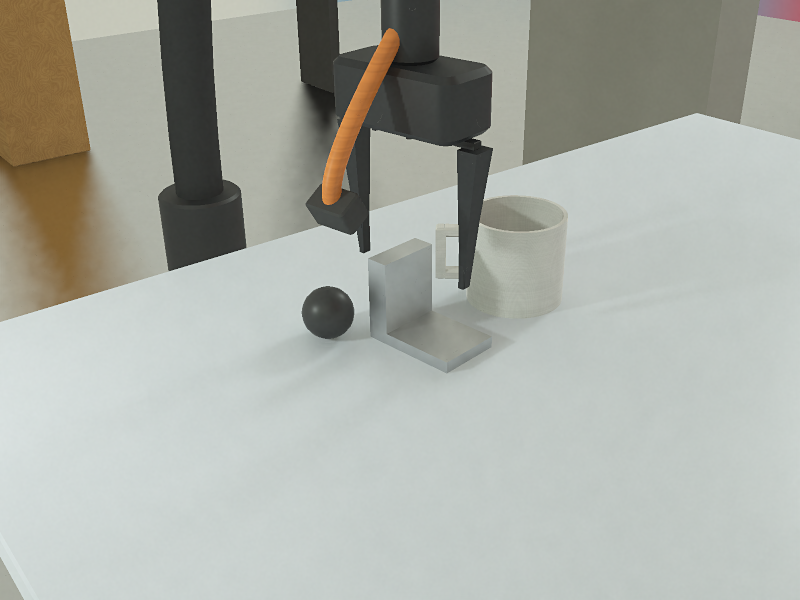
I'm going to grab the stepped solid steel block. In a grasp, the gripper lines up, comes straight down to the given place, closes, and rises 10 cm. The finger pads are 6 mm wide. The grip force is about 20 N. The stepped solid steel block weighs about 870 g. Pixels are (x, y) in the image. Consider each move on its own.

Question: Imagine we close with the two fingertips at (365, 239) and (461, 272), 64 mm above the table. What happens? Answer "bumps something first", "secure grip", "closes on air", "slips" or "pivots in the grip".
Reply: secure grip

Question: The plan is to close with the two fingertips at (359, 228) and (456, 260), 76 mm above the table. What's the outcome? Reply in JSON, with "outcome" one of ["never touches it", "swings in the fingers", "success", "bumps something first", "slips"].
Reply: {"outcome": "never touches it"}

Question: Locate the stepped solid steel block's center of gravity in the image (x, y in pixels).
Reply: (413, 306)

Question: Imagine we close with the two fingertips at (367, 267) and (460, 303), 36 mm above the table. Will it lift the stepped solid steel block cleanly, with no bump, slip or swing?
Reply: Yes

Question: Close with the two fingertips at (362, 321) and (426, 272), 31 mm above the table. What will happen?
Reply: It's held firmly, and lifts cleanly.

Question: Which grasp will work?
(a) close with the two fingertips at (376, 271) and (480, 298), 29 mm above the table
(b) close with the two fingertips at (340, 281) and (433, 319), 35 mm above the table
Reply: (b)

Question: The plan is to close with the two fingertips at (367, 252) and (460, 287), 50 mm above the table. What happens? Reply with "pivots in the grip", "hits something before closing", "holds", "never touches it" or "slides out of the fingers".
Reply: holds

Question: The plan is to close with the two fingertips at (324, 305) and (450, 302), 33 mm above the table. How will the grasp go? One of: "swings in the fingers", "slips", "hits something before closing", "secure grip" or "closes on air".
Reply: hits something before closing

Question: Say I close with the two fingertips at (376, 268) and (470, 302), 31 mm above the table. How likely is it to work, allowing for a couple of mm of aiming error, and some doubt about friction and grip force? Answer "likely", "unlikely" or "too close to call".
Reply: too close to call
